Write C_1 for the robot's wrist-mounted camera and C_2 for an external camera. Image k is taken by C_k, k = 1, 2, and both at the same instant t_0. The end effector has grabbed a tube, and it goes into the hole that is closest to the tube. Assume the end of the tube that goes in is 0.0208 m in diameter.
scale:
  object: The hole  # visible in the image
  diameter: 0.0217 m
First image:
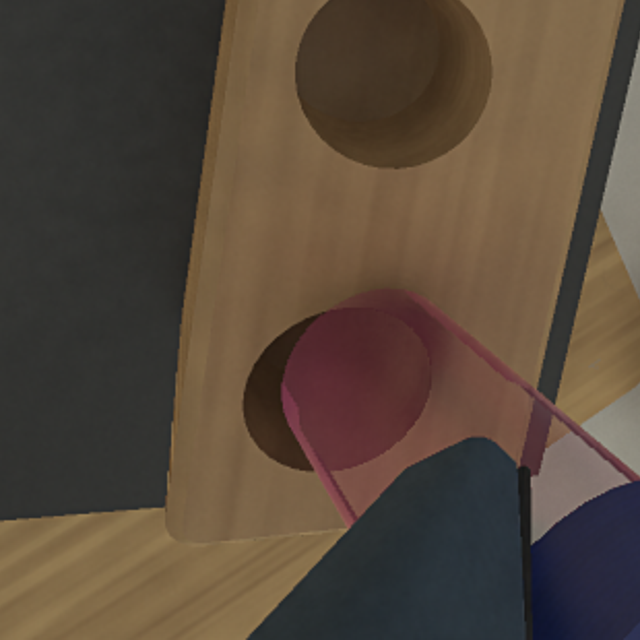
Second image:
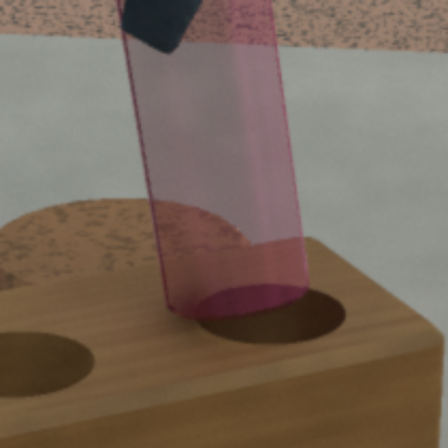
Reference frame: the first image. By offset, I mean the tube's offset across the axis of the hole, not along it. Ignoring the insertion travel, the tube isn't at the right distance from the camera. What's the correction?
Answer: Move it farther from the camera.
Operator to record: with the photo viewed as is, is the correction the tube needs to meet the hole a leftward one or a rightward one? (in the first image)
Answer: Leftward
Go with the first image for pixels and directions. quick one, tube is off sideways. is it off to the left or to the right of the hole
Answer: to the right
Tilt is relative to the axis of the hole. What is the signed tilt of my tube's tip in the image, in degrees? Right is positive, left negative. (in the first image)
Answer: -10°
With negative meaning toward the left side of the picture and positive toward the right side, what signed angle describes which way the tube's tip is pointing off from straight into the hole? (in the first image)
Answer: -10°
